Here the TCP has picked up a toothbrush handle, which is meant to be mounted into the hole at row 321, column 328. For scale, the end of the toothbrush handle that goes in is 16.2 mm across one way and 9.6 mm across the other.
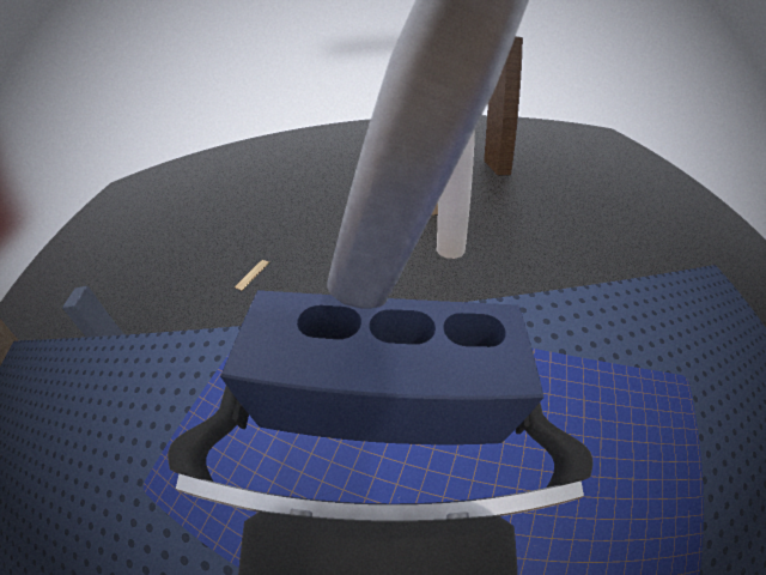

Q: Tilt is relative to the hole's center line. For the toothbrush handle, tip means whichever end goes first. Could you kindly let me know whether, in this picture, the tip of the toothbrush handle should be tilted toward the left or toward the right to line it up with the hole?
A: The tip should be tilted toward the right.
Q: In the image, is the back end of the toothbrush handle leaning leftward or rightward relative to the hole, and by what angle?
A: Rightward, 13°
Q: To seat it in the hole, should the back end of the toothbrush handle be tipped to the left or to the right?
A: left
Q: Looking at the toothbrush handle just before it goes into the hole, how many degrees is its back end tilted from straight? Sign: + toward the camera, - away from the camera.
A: +12°
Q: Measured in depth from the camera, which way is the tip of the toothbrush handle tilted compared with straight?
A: Away from the camera
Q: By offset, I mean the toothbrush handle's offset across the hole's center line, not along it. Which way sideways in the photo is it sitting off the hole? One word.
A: right
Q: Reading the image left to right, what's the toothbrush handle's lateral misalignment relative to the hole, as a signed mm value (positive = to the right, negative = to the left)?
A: +8.1 mm
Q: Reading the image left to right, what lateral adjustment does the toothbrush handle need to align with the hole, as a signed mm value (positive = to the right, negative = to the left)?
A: -8.1 mm
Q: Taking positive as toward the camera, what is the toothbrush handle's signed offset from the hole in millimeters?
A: +2.6 mm
